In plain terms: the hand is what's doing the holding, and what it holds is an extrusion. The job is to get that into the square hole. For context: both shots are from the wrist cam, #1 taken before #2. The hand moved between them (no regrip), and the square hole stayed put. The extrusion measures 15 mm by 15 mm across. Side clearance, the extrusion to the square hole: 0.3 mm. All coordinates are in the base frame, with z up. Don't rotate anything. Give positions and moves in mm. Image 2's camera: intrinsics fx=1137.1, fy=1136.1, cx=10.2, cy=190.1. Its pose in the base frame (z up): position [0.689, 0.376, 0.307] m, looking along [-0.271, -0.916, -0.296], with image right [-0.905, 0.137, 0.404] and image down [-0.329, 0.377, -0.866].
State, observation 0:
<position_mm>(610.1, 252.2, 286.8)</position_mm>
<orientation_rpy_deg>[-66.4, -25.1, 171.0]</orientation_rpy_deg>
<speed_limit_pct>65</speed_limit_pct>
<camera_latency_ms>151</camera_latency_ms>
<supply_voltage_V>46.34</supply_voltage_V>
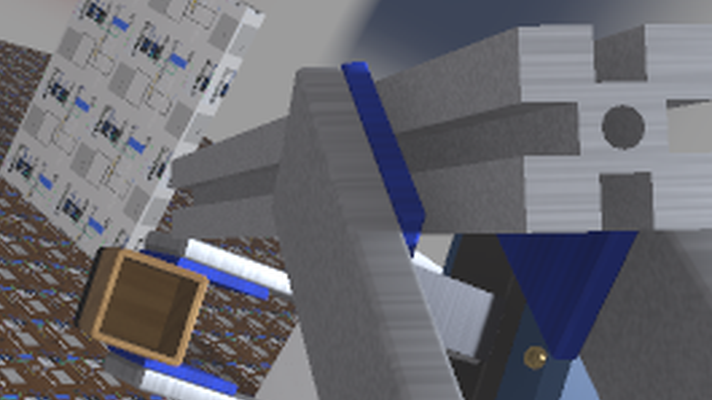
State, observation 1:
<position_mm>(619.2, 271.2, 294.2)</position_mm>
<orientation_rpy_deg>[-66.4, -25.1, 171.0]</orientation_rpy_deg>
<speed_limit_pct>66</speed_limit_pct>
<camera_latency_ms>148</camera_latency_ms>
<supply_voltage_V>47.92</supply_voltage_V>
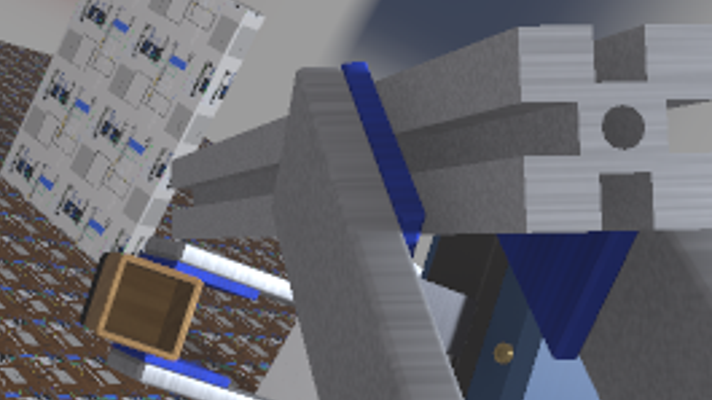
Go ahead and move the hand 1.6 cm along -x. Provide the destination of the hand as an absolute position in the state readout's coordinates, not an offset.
(603.2, 271.2, 294.2)
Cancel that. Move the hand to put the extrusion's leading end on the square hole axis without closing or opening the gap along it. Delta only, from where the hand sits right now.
(0.1, 8.5, -21.7)
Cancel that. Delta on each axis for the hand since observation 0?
(9.1, 19.0, 7.4)
